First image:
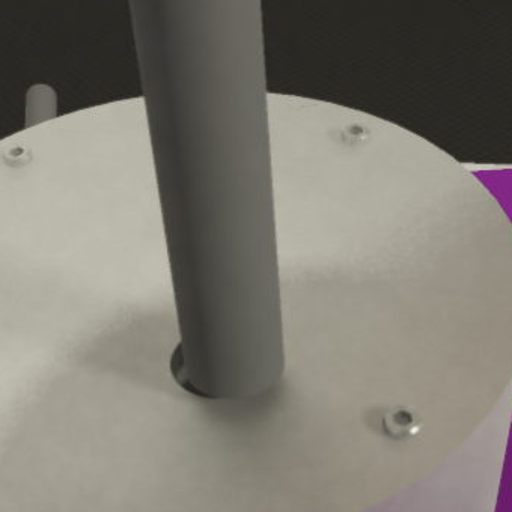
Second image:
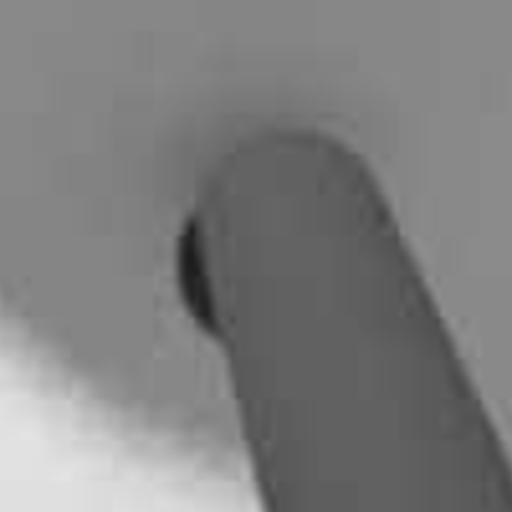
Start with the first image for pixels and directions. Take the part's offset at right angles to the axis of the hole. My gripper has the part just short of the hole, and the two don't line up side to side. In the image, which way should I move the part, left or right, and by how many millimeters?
Left, 1.9 mm
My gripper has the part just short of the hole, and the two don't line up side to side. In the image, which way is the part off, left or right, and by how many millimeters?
Right, 1.9 mm
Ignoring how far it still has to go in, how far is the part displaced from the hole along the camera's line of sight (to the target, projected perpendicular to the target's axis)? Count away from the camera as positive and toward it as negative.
-3.6 mm
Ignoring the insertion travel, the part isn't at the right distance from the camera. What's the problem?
It's too close to the camera.
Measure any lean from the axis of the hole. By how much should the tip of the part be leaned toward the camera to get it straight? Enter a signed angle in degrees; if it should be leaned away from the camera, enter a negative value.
-5°
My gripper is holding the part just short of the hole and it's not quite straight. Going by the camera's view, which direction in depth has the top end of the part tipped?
Away from the camera
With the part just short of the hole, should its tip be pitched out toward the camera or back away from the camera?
Back away from the camera
